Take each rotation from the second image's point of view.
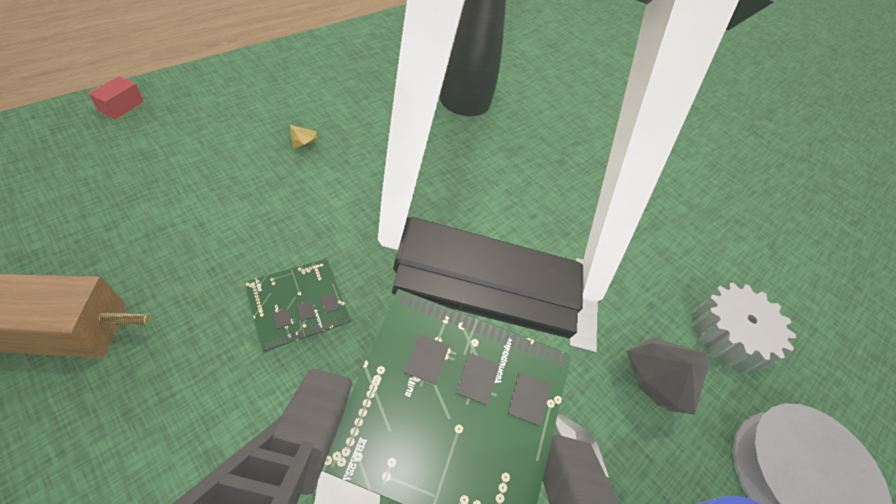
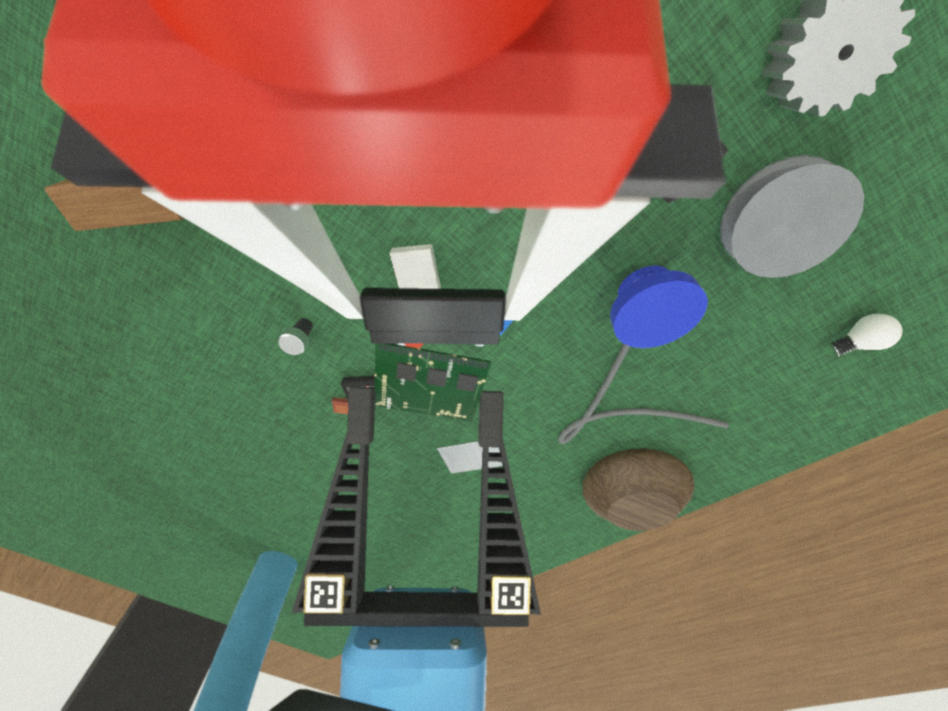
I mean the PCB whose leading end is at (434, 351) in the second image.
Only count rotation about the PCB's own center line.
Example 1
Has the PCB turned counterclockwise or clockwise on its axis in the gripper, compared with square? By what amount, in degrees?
Clockwise, 5°
